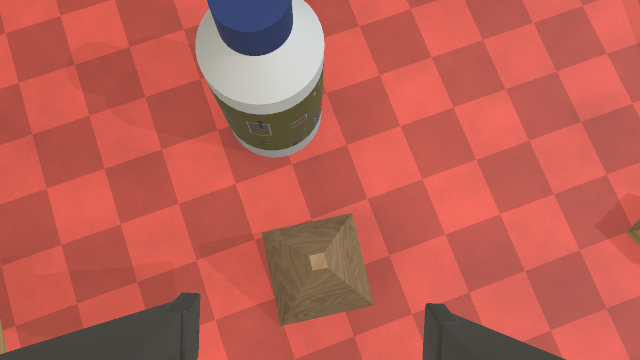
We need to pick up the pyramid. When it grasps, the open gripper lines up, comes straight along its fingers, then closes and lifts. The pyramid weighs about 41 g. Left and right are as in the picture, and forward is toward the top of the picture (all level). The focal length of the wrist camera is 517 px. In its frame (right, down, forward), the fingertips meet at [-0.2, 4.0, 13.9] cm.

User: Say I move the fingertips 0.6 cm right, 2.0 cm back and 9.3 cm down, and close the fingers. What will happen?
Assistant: The fingers miss it, and close on air.

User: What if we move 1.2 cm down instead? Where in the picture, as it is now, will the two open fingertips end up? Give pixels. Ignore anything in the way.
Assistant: [208, 322] and [414, 331]
